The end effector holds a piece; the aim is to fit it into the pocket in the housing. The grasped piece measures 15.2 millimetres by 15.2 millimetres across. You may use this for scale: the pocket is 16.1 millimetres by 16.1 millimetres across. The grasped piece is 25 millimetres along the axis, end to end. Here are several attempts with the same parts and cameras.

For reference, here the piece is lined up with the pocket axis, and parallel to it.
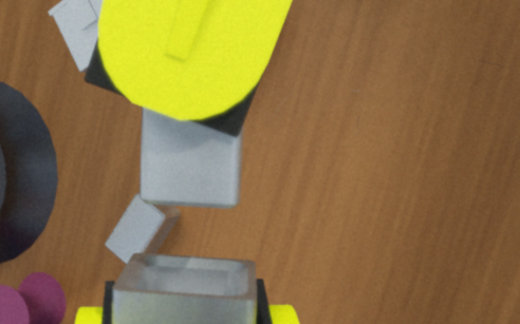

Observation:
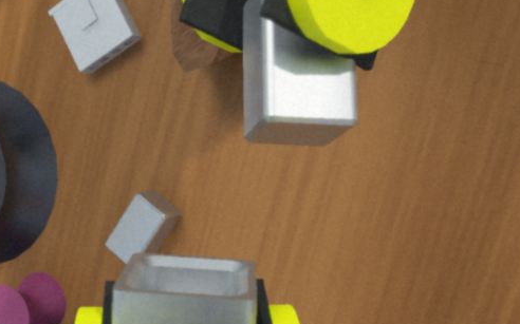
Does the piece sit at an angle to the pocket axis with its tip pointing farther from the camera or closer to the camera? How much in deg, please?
closer, 21°
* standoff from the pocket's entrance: 22.9 mm

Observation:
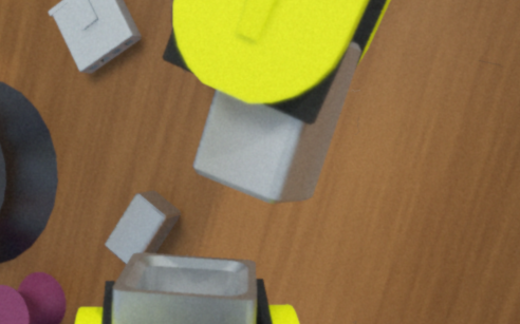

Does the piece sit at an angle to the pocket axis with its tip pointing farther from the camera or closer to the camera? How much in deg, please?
farther, 1°

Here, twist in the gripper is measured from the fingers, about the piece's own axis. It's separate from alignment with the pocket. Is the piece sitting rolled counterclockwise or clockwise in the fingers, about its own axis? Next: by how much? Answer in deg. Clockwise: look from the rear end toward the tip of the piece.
clockwise, 13°
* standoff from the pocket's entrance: 15.1 mm

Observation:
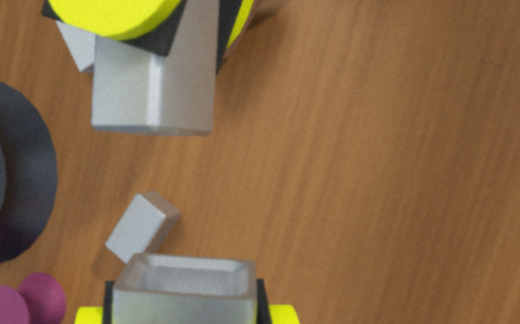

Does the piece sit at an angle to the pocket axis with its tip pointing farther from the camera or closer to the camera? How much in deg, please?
closer, 8°
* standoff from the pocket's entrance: 22.2 mm

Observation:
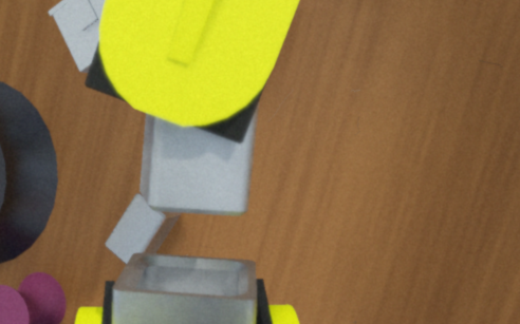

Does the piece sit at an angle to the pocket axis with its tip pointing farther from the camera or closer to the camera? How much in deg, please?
closer, 2°

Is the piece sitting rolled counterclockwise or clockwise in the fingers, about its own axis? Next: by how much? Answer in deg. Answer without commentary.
counterclockwise, 14°
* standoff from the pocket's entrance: 11.8 mm

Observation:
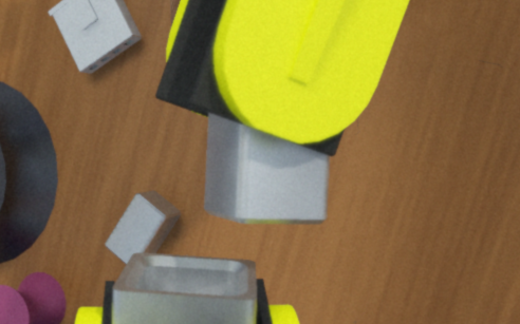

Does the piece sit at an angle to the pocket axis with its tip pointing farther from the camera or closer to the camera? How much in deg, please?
closer, 7°

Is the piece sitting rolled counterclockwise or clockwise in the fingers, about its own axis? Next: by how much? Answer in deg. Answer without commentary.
counterclockwise, 2°
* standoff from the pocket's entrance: 9.8 mm
